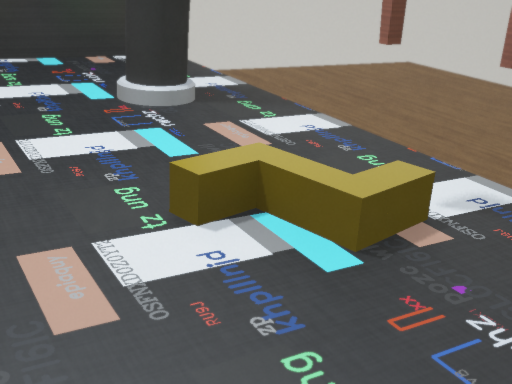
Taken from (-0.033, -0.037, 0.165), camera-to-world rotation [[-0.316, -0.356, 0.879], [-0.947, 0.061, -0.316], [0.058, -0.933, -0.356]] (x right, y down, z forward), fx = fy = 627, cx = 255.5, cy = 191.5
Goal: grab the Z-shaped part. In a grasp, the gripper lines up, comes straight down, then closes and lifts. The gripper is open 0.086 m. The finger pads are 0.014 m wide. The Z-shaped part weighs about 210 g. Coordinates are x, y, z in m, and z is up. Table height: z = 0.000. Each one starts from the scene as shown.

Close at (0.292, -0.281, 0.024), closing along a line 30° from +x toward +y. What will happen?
It's held firmly, and lifts cleanly.

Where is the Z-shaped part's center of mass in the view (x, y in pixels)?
(302, 191)

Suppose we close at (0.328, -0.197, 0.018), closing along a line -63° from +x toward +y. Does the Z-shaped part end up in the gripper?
Yes

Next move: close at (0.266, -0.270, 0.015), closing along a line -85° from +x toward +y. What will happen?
The fingers miss it, and close on air.

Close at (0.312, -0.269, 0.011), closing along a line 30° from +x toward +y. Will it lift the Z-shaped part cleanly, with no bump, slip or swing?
Yes

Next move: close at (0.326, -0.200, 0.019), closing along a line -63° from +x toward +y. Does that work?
Yes.

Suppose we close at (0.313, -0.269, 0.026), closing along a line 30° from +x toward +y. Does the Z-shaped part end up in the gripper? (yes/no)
yes

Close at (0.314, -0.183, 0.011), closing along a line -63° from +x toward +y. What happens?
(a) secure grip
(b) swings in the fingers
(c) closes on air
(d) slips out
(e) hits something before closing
a
